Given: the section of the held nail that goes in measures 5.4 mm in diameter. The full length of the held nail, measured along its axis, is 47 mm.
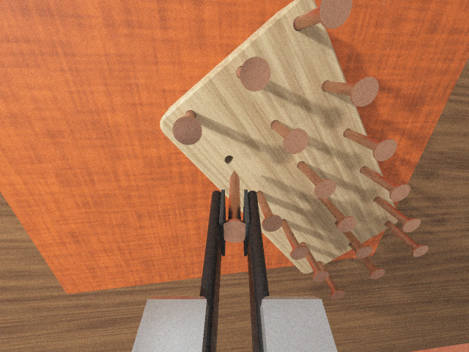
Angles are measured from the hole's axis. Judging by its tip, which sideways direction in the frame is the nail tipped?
Right
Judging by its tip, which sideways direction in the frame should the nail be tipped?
Left
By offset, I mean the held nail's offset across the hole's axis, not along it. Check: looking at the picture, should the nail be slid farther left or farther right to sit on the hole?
Farther left
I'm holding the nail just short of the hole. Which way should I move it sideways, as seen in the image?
Left.
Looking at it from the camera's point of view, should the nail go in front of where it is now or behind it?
front
